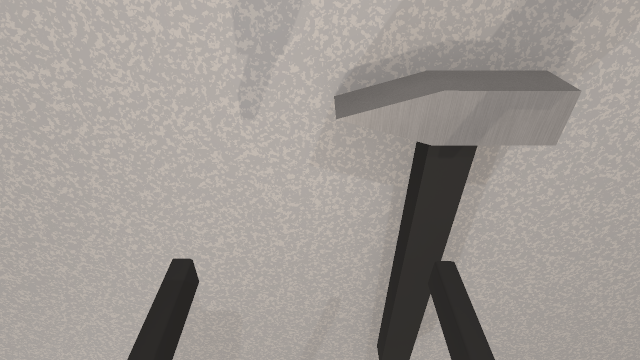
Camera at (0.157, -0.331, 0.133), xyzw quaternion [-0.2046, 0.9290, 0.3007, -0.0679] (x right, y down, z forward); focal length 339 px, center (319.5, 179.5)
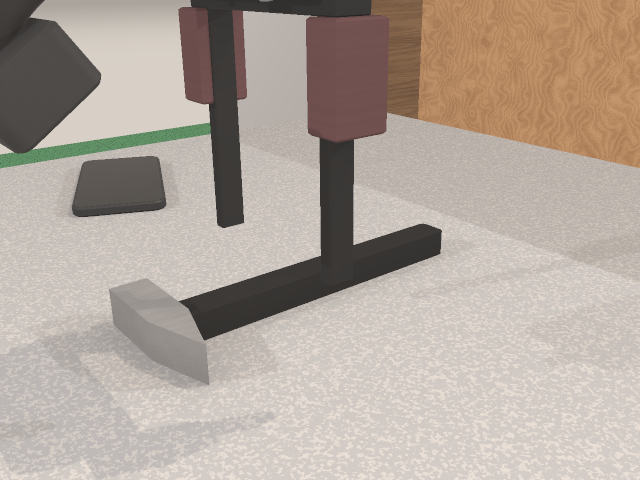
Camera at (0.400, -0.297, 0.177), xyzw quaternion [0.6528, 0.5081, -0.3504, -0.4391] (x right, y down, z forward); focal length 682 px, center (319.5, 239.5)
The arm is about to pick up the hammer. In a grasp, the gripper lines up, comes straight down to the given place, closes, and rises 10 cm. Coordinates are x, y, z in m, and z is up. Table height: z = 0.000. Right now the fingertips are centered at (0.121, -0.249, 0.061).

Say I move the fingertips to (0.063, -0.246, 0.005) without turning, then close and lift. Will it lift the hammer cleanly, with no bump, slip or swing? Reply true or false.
true
